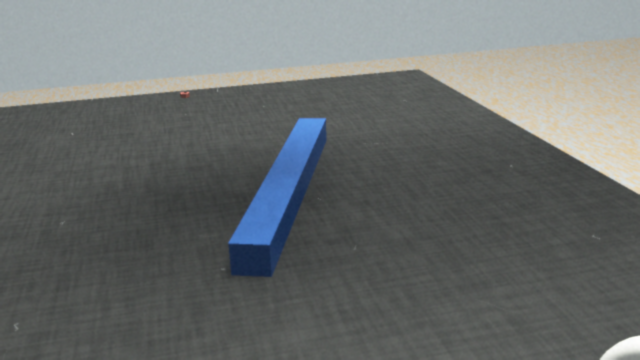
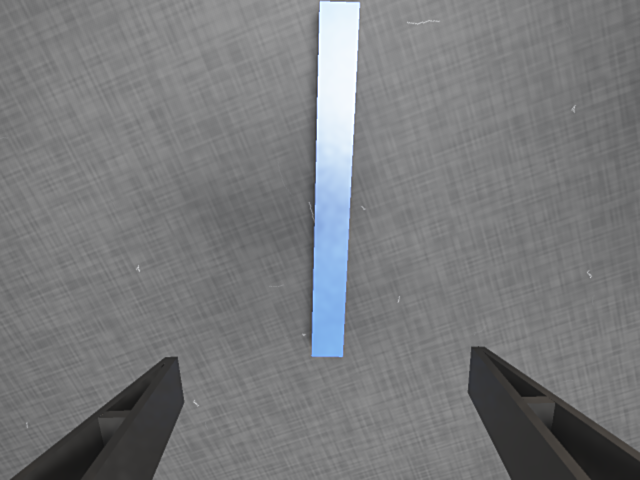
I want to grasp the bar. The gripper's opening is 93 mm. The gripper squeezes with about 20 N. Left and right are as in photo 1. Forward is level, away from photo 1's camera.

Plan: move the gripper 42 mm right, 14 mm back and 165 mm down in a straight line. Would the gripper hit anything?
No.
